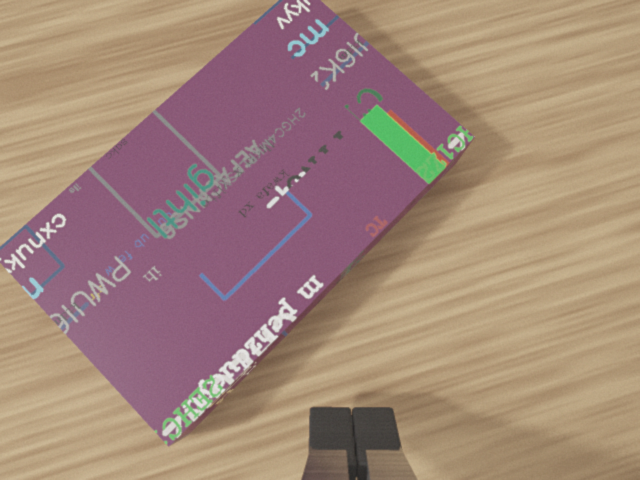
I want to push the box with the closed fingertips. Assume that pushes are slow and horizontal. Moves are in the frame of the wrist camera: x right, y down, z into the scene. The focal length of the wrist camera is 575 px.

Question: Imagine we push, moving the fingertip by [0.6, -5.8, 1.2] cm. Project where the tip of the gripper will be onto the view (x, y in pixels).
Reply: [371, 202]

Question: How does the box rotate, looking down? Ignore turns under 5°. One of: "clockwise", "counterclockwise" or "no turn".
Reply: counterclockwise
